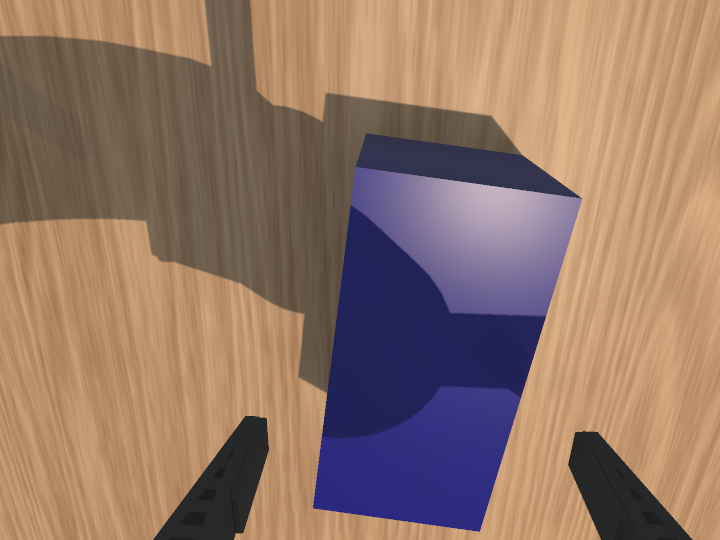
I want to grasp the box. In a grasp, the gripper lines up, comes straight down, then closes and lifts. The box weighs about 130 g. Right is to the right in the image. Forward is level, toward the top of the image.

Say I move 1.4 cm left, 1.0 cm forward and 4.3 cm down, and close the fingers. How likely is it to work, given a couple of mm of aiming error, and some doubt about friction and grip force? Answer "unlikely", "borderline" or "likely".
unlikely
